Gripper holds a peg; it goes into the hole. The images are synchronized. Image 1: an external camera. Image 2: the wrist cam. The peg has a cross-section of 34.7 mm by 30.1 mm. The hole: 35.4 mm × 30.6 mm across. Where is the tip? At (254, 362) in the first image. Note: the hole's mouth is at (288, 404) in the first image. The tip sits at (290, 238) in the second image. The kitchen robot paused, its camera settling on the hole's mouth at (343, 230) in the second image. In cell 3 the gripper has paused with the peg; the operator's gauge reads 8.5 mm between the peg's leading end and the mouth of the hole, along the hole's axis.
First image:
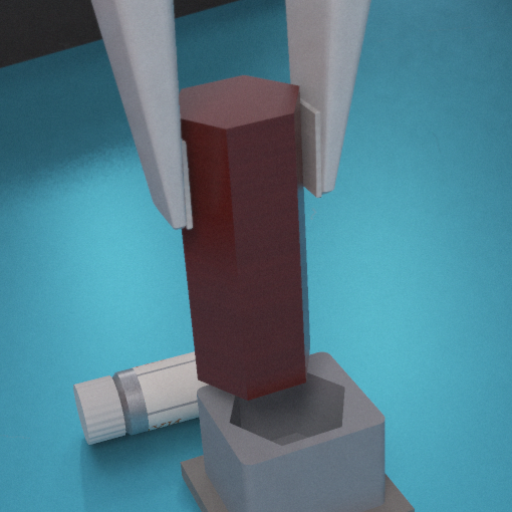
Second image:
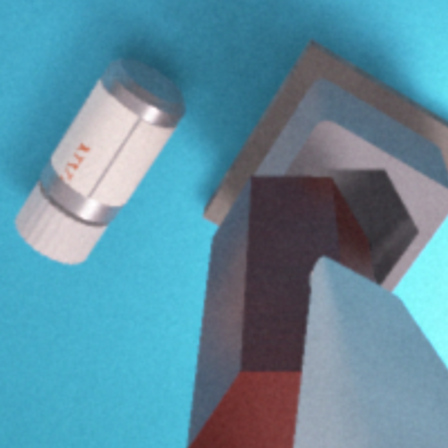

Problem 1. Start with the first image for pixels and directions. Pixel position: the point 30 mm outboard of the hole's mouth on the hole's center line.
(283, 314)

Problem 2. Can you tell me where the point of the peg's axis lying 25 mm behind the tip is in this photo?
(249, 287)

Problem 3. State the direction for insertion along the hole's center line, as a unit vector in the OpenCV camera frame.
[0.09, 0.86, 0.51]

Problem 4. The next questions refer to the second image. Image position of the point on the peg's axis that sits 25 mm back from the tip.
(291, 292)

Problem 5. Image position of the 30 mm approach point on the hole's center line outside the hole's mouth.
(350, 292)

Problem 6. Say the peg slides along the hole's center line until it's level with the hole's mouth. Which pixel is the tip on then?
(290, 222)

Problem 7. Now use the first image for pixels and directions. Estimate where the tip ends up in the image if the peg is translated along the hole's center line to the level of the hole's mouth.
(256, 386)

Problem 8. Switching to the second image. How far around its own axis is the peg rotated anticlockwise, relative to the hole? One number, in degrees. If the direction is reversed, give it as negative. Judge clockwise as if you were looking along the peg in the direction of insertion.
0

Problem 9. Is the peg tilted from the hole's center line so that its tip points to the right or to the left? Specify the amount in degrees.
0°

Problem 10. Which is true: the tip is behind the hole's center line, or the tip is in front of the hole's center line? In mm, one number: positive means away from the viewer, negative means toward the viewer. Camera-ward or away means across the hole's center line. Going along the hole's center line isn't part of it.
-2.9

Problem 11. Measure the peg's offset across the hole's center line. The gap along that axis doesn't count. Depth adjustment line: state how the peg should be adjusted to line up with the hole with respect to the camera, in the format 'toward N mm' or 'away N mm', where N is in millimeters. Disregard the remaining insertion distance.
away 2.9 mm

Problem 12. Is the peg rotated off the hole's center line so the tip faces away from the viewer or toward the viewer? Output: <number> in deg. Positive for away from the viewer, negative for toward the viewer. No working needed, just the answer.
0

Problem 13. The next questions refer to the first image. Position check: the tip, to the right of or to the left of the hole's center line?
Left

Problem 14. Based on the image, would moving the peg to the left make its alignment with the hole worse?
Yes

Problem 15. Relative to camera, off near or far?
Far

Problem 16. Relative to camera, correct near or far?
Near
